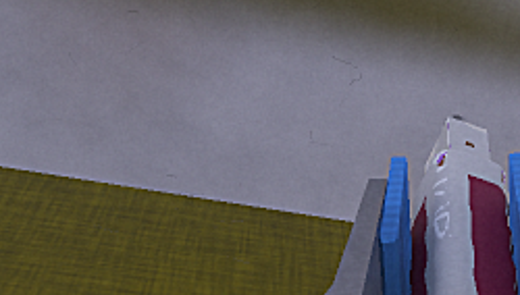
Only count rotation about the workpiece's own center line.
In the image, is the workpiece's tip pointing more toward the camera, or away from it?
away

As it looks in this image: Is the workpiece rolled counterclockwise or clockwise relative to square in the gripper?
clockwise

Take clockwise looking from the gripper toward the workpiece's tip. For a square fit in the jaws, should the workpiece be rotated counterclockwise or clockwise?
counterclockwise
